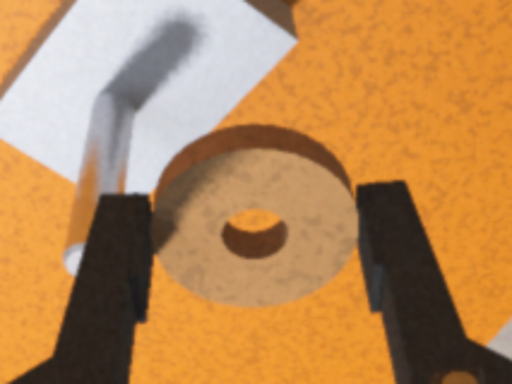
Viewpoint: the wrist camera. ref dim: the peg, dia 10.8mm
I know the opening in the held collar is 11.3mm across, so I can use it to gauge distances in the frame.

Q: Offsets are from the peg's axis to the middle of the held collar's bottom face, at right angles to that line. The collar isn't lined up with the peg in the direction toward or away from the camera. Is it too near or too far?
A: Too near
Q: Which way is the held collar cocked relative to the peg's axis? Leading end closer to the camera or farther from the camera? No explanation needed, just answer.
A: farther
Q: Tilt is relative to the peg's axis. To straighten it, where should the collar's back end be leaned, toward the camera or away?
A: It should be leaned away from the camera.
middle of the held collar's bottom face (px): x=253, y=207
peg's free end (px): x=89, y=266
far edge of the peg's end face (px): x=89, y=281
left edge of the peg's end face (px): x=66, y=264
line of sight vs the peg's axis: 46.4°
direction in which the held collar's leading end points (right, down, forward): [-0.01, -0.46, 0.89]
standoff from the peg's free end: 2 mm
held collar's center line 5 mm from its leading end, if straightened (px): x=255, y=226
